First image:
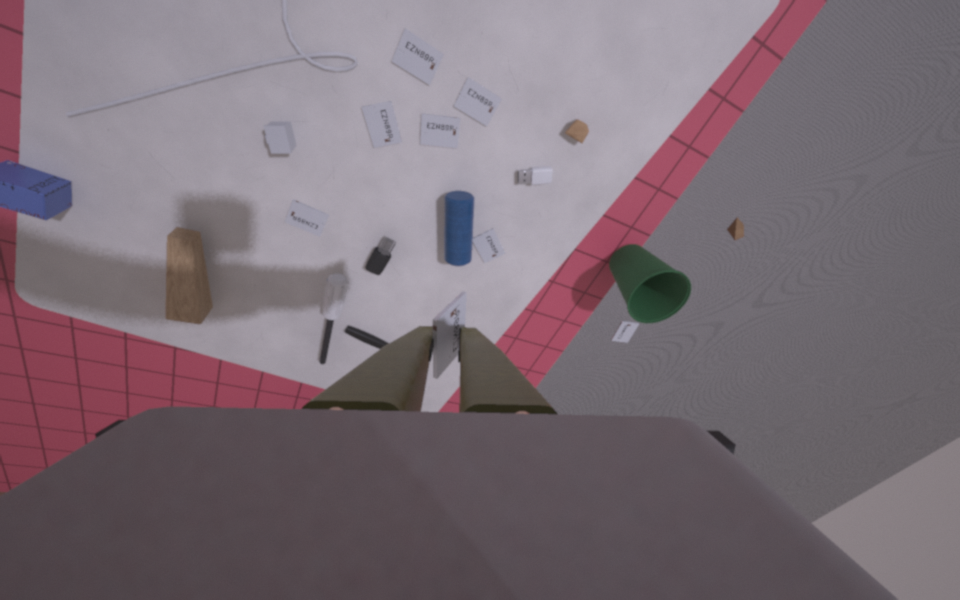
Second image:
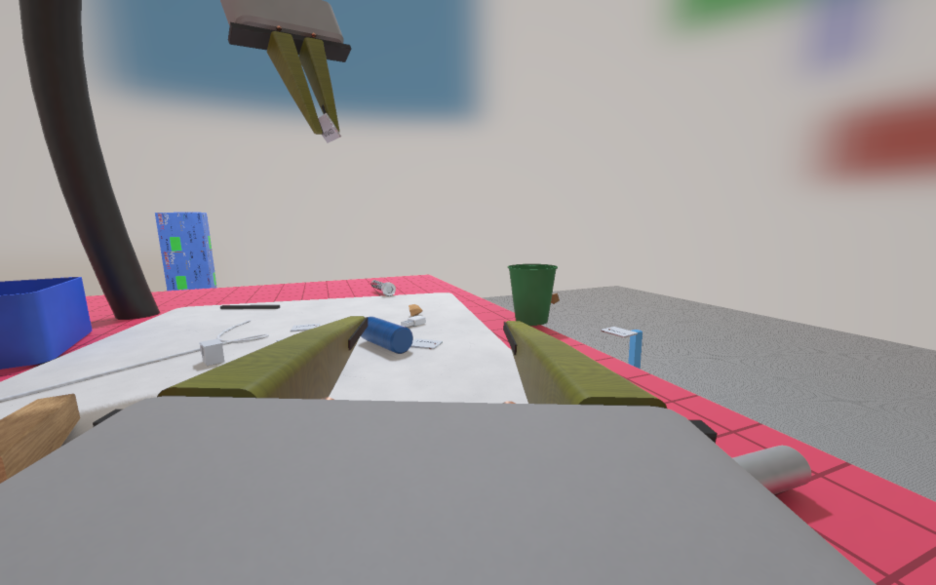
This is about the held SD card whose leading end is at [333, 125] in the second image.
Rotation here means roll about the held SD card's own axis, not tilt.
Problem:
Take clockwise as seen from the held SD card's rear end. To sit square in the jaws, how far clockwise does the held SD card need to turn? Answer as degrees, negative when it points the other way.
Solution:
-28

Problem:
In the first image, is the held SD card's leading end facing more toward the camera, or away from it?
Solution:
away

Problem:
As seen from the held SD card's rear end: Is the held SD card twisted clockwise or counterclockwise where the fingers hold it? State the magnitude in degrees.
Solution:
28° clockwise
